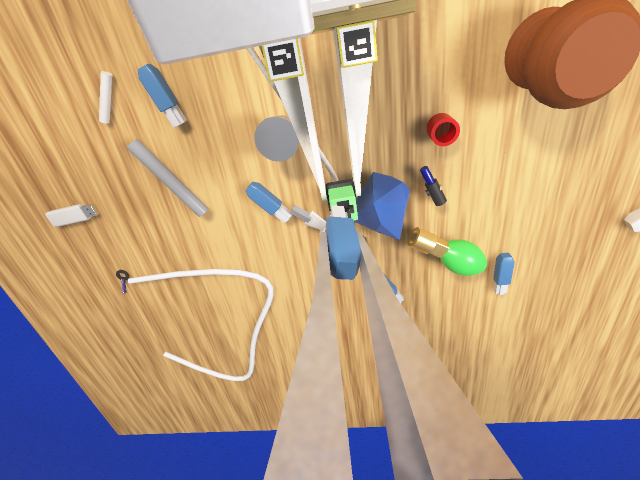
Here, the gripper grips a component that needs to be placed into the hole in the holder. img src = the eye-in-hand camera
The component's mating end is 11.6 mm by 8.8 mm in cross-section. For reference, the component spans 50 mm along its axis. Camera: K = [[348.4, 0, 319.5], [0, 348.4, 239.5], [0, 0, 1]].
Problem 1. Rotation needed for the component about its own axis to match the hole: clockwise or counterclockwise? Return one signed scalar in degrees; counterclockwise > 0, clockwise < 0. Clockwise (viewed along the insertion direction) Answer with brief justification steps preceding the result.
Across its tip, its midline runs from (328, 214) to (344, 215)
Matched to the hole, that would run from (328, 216) to (344, 213)
So it's rolled about 16° clockwise
=> +16

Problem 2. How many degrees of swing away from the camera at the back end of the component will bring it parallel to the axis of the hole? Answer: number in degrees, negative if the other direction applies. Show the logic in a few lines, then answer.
Tip at (336, 215)
30 mm back along its center line: (341, 245)
If it were straight, that would be at (340, 243)
The difference has a component of 2.0 px away from the camera
At about 1.8 px/mm, that's 2.0 / 1.8 = 1.1 mm
Its back end leans asin(1.1 / 30) = 2° that way, so its tip points toward the camera
=> -2

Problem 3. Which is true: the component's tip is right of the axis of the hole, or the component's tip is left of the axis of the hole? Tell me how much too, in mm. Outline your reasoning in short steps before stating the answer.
Tip at (336, 215), hole at (344, 210)
Gap along the axis ≈ 4.5 mm
Pushed straight in, it lands at (335, 211)
Its miss has a component of 8.4 px left
Scale that way ≈ 1.8 px/mm
Offset = 8.4 / 1.8 = 4.7 mm
=> left, 4.7 mm

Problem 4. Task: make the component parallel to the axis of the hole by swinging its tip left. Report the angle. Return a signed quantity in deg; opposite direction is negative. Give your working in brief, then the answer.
Tip at (336, 215)
30 mm back along its center line: (341, 245)
If it were straight, that would be at (340, 243)
The difference has a component of 1.0 px right
At about 2.12 px/mm, that's 1.0 / 2.12 = 0.5 mm
Its back end leans asin(0.5 / 30) = 1° that way, so its tip points left
=> -1

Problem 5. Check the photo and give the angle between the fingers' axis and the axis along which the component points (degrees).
2°

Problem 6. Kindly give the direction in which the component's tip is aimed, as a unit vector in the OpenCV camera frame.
[-0.05, -0.54, 0.84]

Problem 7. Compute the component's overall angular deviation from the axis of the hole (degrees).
2°
